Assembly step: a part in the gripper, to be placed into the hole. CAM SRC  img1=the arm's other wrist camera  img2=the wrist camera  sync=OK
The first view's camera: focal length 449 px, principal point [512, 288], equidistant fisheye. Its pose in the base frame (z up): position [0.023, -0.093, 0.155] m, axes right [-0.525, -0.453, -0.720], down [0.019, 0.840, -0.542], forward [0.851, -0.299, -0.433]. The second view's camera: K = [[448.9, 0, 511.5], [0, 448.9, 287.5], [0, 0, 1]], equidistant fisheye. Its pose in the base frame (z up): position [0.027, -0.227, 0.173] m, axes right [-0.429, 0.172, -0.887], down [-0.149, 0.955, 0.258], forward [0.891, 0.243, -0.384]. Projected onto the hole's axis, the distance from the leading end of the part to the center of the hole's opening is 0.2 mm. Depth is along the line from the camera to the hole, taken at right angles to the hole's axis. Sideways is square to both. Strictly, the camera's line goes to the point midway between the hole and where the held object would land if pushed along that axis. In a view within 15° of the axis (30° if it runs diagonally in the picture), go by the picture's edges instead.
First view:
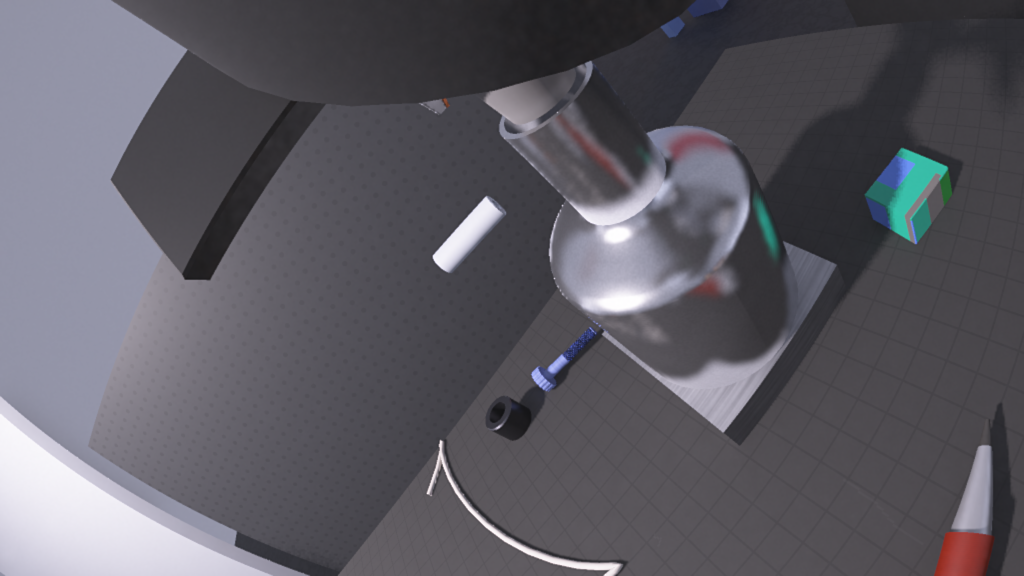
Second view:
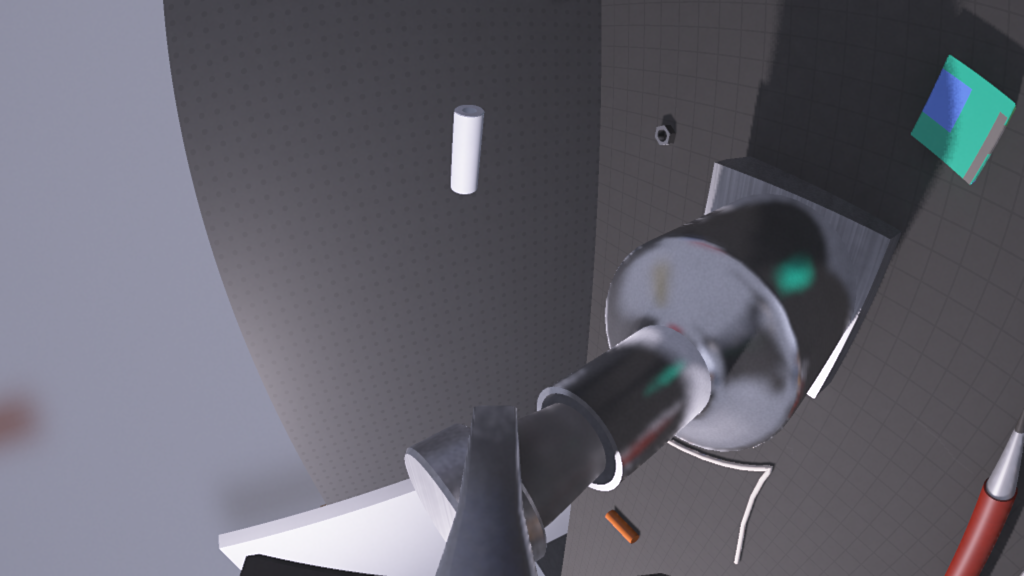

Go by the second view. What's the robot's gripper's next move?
It's lined up and straight, so slide it straight in.
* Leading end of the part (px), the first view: [542, 94]
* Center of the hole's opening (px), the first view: [543, 95]
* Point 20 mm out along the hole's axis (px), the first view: [487, 37]
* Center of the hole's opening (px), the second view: [576, 440]
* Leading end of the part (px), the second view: [574, 440]
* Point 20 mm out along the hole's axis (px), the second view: [508, 486]
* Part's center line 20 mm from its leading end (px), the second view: [506, 485]
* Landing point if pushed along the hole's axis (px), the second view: [575, 440]
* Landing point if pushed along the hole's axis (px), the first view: [543, 95]
